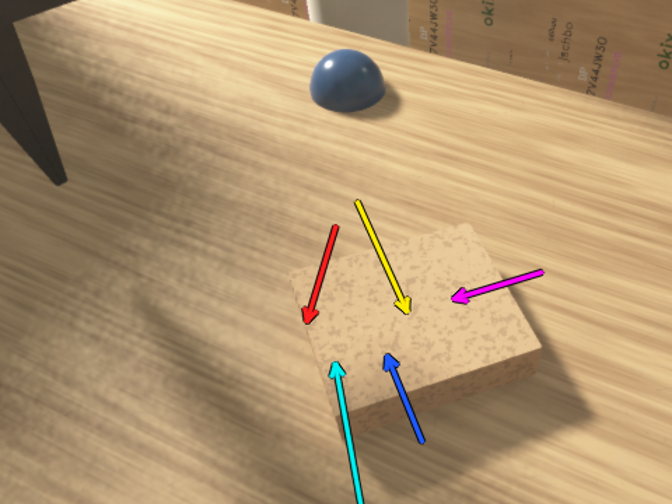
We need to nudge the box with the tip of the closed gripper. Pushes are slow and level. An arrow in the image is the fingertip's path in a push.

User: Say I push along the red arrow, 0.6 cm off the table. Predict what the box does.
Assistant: It slides, and turns counterclockwise by about 20° (seen from above).
